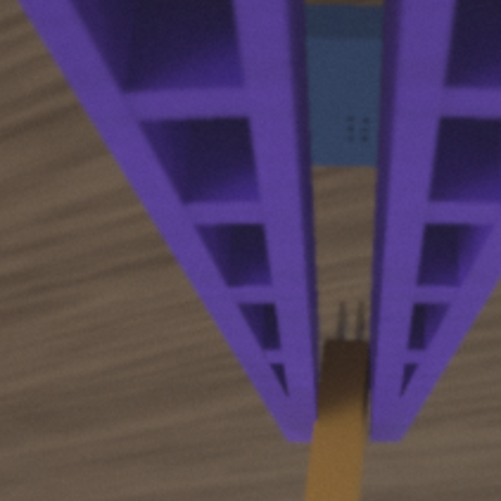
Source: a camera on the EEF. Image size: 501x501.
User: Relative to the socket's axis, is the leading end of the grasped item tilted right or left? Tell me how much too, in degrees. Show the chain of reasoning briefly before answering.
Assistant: Leading end at [353, 310]
20 mm back along its center line: [339, 440]
If it were straight, that would be at [350, 441]
The difference has a component of 11.1 px left
At about 7.51 px/mm, that's 11.1 / 7.51 = 1.5 mm
Its back end leans asin(1.5 / 20) = 4° that way, so its leading end points right
Answer: Right, 4°
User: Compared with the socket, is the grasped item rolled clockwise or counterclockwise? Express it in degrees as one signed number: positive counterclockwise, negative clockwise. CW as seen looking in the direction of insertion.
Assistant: 4
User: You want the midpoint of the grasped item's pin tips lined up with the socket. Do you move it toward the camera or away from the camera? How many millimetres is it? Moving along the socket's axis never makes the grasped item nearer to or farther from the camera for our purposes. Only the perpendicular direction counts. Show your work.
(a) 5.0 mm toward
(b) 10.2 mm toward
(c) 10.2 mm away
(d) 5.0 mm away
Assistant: Leading end at [353, 310], socket at [357, 129]
Gap along the axis ≈ 42.0 mm
Pushed straight in, it lands at [358, 90]
Its miss has a component of 39.2 px toward the camera
Scale that way ≈ 3.84 px/mm
Offset = 39.2 / 3.84 = 10.2 mm
Answer: c
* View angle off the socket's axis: 50°
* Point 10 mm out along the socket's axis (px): [356, 175]
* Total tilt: 4°
